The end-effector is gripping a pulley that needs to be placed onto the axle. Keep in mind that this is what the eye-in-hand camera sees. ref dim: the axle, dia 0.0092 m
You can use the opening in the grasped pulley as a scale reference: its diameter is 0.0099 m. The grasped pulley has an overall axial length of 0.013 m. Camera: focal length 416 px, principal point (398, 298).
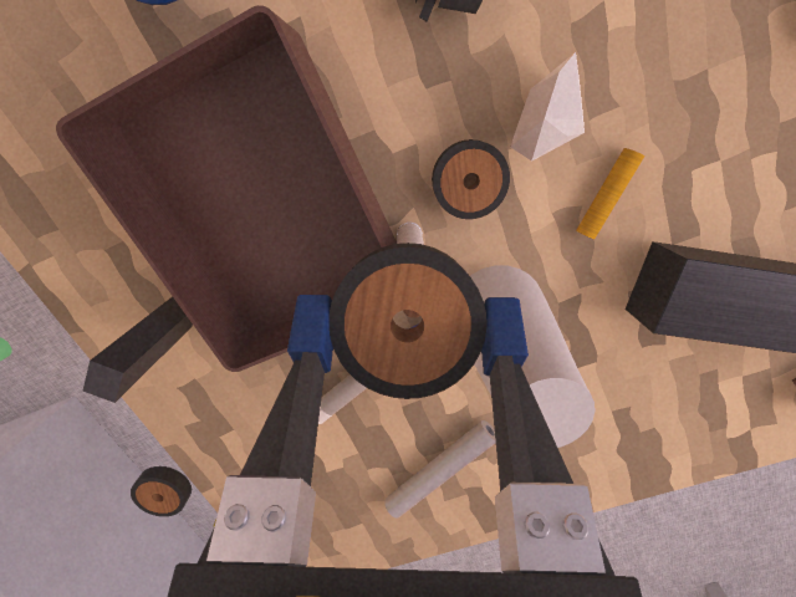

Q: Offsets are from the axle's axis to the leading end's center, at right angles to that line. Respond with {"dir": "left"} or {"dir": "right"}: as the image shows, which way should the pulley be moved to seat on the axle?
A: {"dir": "right"}
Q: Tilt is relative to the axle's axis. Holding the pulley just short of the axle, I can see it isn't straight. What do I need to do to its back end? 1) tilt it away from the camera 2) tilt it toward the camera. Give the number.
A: 1
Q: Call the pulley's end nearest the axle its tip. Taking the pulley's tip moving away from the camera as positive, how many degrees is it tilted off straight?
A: 10°
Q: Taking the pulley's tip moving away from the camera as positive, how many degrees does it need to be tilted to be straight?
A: -10°
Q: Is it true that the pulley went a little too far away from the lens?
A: No
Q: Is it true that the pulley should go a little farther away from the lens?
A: Yes
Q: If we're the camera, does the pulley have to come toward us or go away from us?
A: away from us
